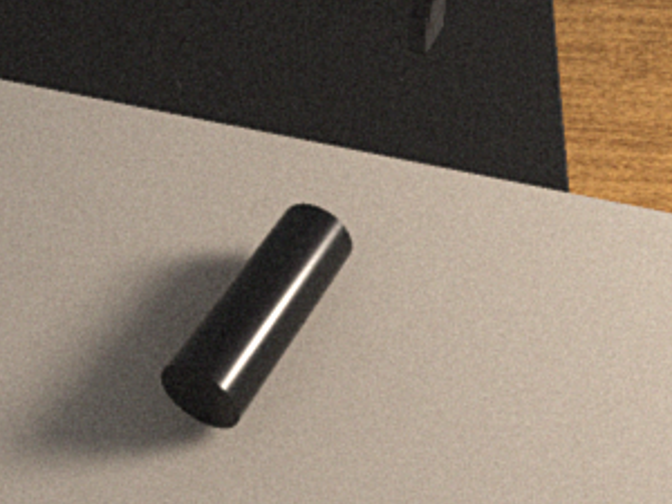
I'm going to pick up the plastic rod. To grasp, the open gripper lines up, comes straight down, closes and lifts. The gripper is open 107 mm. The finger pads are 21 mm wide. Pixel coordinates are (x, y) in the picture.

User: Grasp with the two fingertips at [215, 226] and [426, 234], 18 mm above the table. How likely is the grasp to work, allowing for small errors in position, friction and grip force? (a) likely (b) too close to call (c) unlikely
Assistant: c
